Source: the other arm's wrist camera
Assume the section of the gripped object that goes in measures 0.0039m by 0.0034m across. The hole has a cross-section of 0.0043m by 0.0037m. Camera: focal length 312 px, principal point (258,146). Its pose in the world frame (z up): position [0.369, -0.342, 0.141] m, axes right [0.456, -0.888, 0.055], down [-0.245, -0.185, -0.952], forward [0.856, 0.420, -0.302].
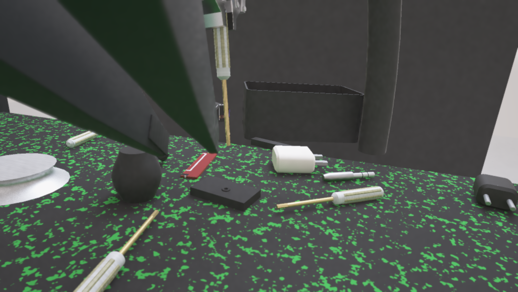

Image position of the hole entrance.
(226,188)

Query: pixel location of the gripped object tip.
(228,145)

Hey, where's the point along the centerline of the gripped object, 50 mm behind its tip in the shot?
(224,89)

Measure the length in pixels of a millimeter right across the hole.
1.0

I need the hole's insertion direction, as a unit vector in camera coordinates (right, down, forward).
[-0.06, 0.95, 0.30]

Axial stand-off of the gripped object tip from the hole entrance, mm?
44.3 mm

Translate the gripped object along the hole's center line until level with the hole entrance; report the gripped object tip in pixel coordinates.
(227,189)

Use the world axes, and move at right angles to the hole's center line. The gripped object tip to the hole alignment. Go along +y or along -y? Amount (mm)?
+y, 2.6 mm

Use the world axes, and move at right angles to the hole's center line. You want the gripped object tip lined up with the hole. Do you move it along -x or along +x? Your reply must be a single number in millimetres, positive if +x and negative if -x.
1.7

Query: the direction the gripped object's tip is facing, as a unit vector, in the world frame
[-0.08, -0.16, -0.98]

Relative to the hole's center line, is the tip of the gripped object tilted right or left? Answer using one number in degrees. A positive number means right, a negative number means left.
5

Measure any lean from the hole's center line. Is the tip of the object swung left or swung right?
It's swung right.

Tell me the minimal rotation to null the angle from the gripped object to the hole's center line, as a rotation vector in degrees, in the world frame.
[9, -4, 0]

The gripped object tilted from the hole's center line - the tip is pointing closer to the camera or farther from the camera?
closer

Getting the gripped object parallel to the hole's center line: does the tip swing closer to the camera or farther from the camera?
farther

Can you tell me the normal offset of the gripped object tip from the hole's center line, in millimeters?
3.1 mm
